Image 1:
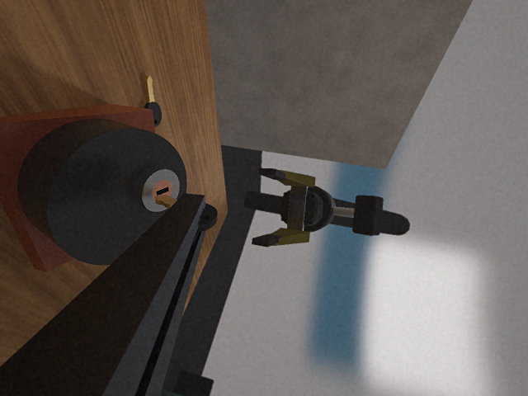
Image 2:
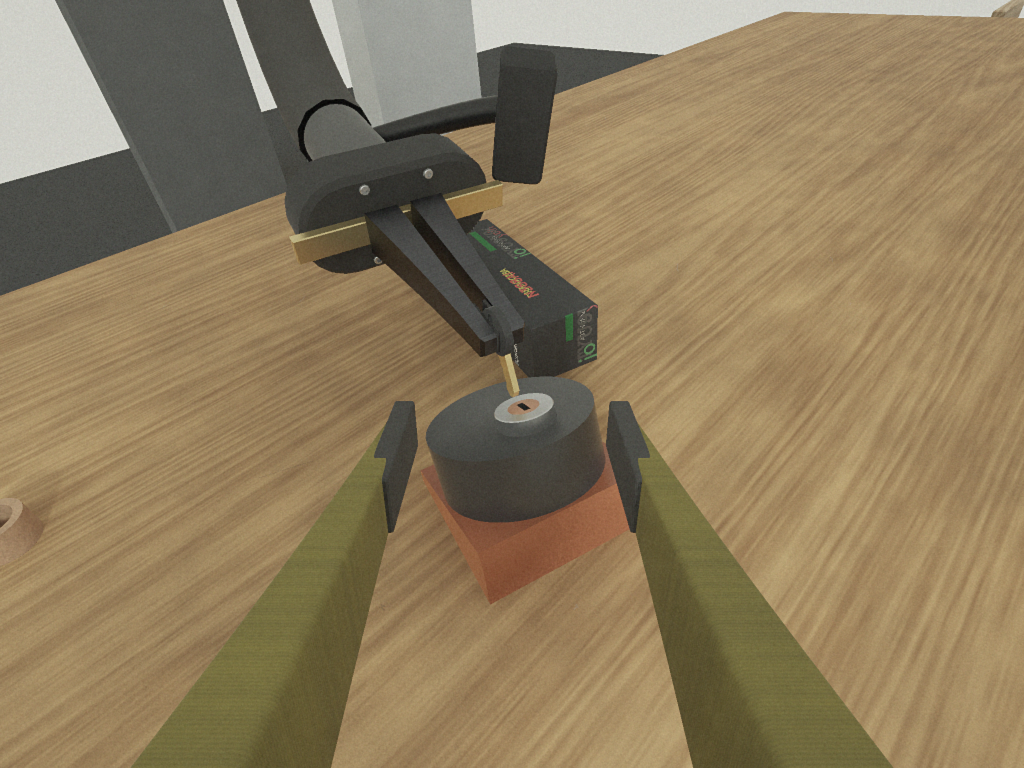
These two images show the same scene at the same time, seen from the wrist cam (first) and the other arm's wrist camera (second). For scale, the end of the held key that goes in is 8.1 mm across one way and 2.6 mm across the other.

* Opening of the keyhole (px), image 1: [162, 191]
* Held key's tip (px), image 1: [156, 197]
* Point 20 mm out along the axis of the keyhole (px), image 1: [187, 202]
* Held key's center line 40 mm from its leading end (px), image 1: [211, 223]
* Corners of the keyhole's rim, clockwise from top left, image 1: [156, 191], [168, 186], [168, 191], [156, 196]
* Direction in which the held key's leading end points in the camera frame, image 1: [-0.84, -0.32, 0.43]
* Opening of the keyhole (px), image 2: [523, 406]
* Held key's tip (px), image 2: [514, 395]
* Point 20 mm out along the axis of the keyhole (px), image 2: [512, 364]
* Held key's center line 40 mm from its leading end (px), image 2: [491, 308]
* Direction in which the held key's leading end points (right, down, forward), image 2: [0.23, 0.90, 0.37]
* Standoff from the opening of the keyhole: 3.4 mm
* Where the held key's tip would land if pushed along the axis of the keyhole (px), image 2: [516, 402]
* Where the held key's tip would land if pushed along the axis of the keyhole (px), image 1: [152, 195]

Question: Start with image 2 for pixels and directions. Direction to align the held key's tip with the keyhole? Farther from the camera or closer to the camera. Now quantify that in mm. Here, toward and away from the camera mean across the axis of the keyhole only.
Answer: Closer, 6.2 mm

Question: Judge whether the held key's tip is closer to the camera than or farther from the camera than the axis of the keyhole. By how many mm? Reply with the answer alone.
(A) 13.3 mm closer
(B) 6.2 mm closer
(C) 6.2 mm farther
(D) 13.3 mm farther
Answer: C

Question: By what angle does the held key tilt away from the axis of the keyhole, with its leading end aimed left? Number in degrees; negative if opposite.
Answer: 0

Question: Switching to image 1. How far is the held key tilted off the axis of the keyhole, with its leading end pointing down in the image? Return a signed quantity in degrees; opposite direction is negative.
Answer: 0
